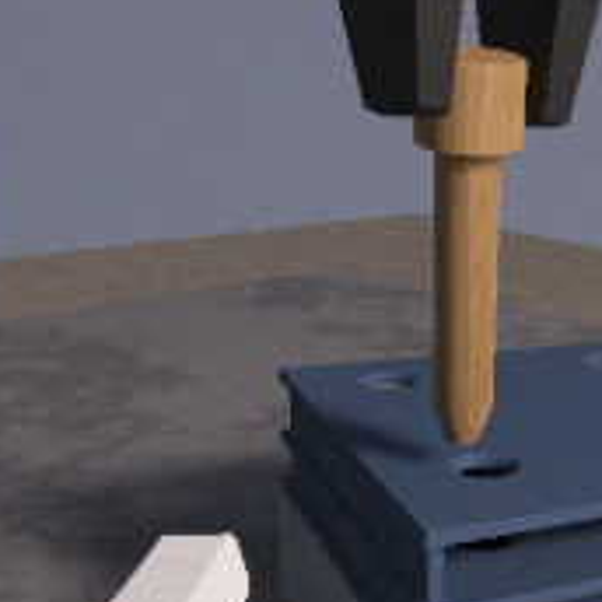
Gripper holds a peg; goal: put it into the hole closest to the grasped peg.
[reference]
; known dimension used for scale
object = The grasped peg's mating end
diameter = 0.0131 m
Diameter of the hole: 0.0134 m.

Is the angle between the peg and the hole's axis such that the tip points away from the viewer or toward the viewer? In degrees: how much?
Away, 8 degrees
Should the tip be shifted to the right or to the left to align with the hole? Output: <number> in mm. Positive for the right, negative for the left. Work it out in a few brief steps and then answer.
Tip at [462, 437], hole at [484, 464]
Gap along the axis ≈ 8.0 mm
Pushed straight in, it lands at [461, 469]
Its miss has a component of 23.0 px to the left
Scale that way ≈ 4.42 px/mm
Offset = 23.0 / 4.42 = 5.2 mm
So: 5.2
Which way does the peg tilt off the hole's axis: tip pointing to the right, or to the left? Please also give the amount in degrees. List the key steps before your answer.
Tip at [462, 437]
50 mm back along its center line: [466, 224]
If it were straight, that would be at [465, 216]
The difference has a component of 1.8 px to the right
At about 4.86 px/mm, that's 1.8 / 4.86 = 0.4 mm
Its upper end leans asin(0.4 / 50) = 0° that way
So: 0 degrees
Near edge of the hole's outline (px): [484, 475]
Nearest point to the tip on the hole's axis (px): [485, 432]
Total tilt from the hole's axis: 8 degrees
